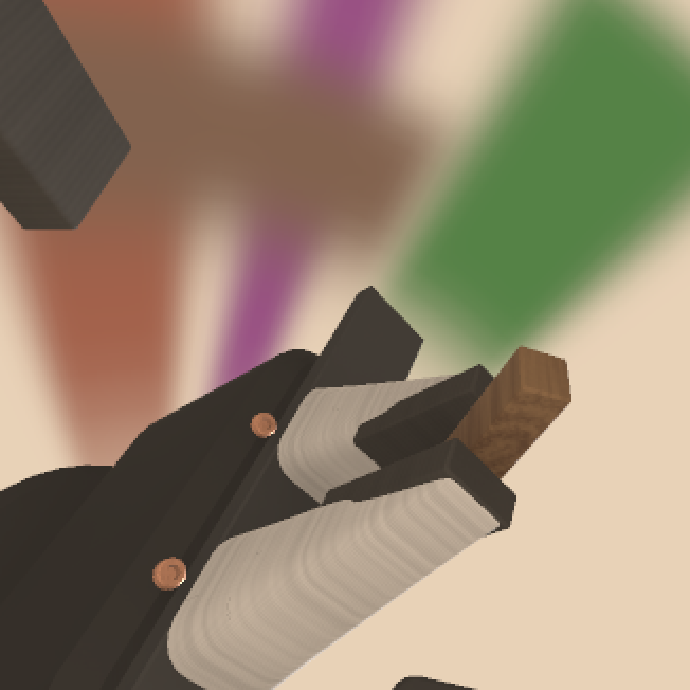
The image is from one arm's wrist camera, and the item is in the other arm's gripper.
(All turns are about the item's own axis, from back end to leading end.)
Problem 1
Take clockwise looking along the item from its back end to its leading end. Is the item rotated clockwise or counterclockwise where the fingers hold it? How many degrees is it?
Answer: clockwise, 15°
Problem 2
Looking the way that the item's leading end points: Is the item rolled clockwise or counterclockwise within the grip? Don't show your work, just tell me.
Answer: clockwise
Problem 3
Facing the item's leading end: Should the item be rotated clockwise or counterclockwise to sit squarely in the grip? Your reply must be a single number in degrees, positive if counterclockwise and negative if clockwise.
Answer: -15
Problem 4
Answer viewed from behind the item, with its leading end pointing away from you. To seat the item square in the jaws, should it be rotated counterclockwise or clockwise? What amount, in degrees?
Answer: counterclockwise, 15°
